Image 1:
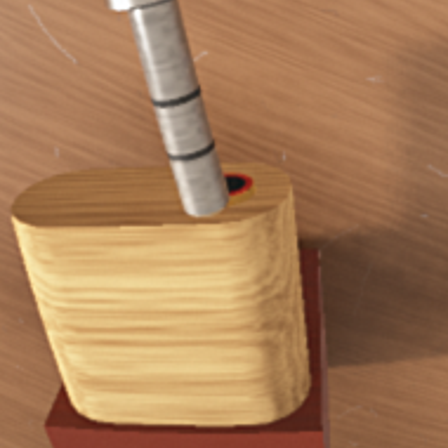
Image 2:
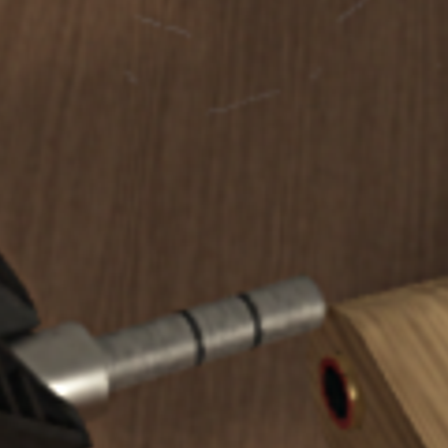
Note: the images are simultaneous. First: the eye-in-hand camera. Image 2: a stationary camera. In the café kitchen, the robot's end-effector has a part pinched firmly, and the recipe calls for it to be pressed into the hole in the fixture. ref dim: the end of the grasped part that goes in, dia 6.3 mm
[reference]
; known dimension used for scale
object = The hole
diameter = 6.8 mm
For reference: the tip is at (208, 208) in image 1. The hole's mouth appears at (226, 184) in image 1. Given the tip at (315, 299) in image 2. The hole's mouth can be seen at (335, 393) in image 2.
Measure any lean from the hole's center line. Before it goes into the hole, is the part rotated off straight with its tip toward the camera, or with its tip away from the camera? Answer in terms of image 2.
It's rotated with its tip away from the camera.
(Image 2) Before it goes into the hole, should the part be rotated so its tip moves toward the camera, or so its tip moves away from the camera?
It should be rotated so its tip moves toward the camera.
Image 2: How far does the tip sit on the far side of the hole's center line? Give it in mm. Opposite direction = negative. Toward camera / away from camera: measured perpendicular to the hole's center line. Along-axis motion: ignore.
-14.3
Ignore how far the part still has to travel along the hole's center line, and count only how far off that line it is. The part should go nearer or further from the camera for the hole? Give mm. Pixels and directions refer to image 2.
Further, 14.3 mm.
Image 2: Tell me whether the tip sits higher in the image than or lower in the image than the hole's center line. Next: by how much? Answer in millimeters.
11.0 mm higher
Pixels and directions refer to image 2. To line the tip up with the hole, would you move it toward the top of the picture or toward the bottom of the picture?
Down
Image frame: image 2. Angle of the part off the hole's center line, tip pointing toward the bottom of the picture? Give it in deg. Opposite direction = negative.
-3
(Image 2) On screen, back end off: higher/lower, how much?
Lower, 3°
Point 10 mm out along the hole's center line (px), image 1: (219, 127)
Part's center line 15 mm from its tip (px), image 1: (179, 108)
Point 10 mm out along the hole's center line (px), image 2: (258, 411)
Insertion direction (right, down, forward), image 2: [0.95, -0.19, 0.24]
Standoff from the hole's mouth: 5.2 mm
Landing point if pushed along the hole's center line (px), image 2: (356, 289)
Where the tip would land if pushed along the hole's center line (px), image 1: (213, 241)
